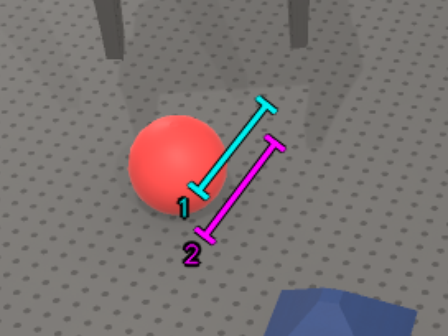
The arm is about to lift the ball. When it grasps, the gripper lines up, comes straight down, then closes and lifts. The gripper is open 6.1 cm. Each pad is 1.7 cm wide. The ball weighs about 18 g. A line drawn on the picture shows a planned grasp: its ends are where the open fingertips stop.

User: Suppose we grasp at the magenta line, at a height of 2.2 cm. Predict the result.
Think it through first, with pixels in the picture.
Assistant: Open fingertips: (205, 235) and (275, 143)
Way in: clear.
Between the pads: nothing. They close 0.4 cm to the side of it.
Answer: The fingers miss it, and close on air.
